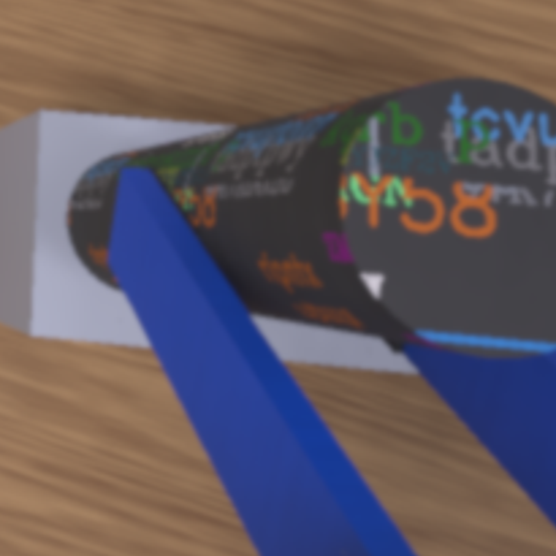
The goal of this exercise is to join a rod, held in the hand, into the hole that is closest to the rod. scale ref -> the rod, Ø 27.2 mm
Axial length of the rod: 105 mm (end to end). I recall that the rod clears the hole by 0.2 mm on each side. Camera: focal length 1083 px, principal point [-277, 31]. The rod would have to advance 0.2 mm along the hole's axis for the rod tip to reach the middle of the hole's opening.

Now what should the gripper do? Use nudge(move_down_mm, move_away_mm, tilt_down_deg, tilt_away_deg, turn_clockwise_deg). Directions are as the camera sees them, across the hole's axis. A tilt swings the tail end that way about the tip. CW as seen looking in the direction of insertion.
nudge(0.0, 0.1, 0, 0, 0)
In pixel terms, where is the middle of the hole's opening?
[138, 222]
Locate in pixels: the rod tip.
[138, 222]
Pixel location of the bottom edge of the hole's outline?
[145, 295]
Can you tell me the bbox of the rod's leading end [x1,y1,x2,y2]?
[67, 152, 210, 294]
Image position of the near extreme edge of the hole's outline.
[66, 224]
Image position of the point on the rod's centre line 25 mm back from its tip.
[186, 221]
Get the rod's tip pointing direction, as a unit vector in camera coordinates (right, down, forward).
[0.05, 0.18, 0.98]
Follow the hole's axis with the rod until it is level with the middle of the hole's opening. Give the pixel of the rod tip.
[138, 222]
